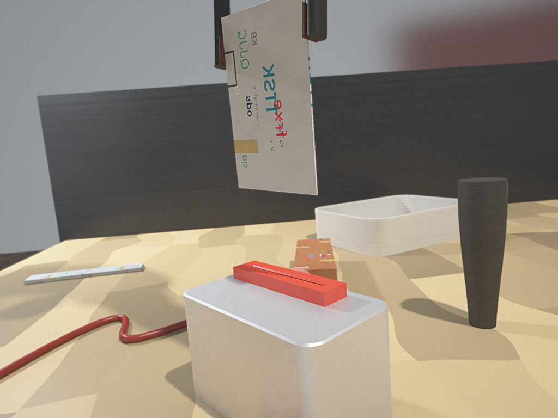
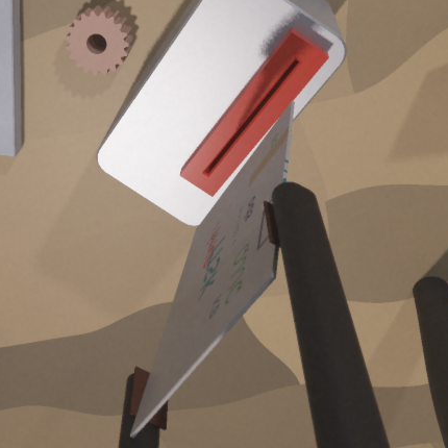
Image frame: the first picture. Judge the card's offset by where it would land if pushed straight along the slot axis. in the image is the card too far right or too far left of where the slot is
too far left
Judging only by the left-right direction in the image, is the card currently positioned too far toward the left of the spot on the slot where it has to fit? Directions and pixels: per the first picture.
Yes
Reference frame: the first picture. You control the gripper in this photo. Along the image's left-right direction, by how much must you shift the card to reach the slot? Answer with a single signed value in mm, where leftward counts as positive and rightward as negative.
-1.5 mm
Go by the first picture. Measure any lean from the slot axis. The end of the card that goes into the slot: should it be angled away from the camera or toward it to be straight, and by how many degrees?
Toward the camera, 4°
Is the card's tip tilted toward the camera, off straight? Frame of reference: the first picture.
No.
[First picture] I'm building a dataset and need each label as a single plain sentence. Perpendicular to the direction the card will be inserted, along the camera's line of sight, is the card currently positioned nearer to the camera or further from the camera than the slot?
It is positioned nearer to the camera.
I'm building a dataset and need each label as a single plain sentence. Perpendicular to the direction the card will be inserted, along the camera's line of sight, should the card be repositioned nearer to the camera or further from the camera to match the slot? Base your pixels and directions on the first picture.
It should be repositioned further from the camera.
